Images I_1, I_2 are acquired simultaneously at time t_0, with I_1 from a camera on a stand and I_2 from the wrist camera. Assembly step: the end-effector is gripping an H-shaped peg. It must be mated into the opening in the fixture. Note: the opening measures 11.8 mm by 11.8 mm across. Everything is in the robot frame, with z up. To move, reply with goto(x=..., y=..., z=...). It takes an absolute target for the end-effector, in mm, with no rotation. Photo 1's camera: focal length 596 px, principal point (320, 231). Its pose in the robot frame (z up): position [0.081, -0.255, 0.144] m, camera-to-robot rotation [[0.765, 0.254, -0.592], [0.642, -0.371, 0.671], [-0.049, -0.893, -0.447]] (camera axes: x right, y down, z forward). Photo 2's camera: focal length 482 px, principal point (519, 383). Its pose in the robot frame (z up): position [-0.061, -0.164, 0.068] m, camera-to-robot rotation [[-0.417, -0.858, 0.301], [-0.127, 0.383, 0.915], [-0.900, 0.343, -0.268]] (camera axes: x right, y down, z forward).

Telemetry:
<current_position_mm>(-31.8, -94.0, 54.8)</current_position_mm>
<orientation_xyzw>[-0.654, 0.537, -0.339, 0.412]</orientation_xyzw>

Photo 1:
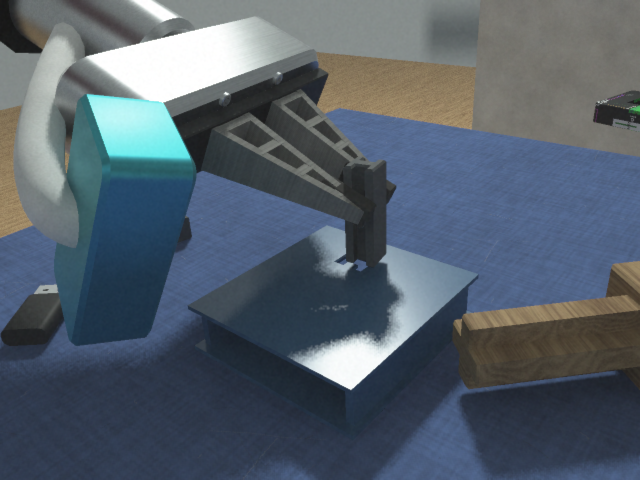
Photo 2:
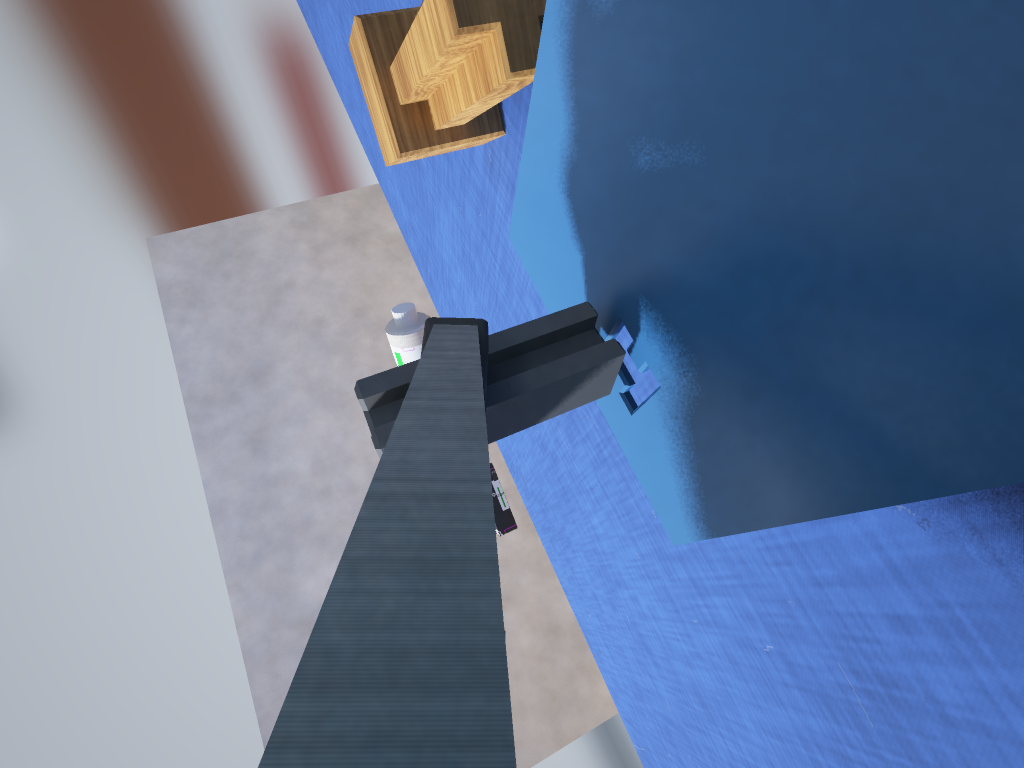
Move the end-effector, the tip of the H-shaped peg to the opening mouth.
goto(x=-36.5, y=-93.6, z=52.8)
